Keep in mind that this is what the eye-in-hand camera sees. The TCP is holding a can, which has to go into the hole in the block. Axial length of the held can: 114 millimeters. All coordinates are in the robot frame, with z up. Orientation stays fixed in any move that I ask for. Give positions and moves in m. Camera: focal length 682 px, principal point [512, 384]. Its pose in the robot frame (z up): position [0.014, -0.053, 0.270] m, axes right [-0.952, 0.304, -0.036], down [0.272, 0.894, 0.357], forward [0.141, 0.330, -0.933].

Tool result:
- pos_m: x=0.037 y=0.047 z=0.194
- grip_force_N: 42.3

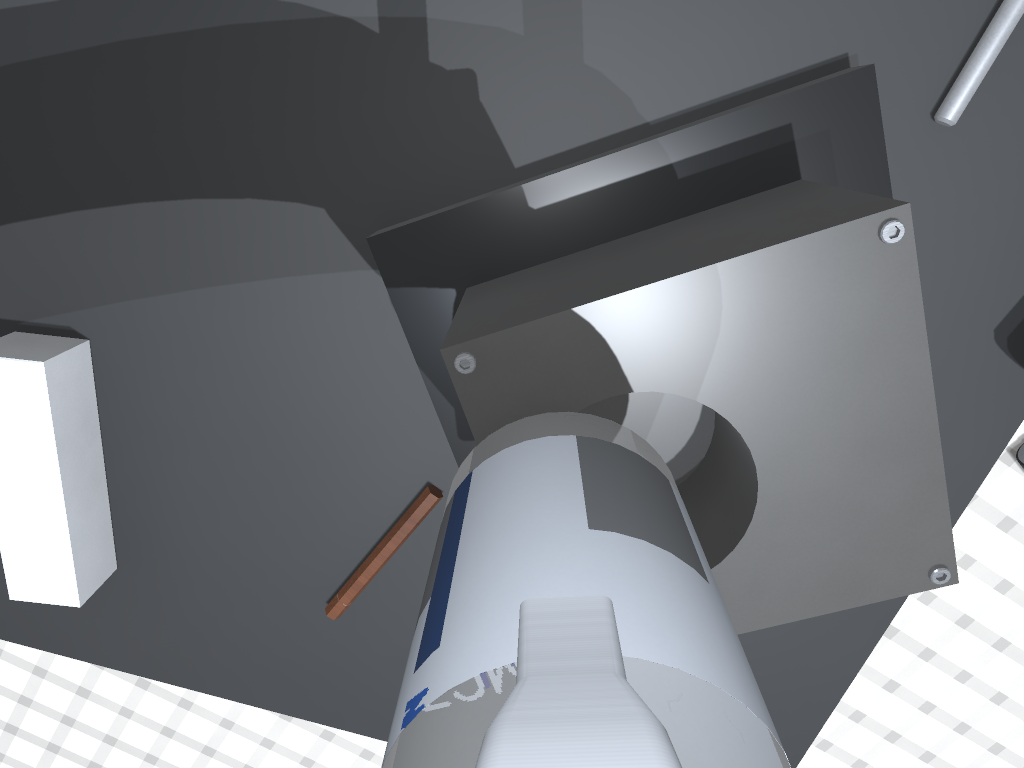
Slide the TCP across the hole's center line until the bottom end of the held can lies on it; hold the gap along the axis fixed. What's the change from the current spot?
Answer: x=-0.023 y=0.006 z=0.000

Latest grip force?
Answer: 42.3 N

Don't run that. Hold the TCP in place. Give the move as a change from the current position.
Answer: x=0.000 y=0.000 z=0.000
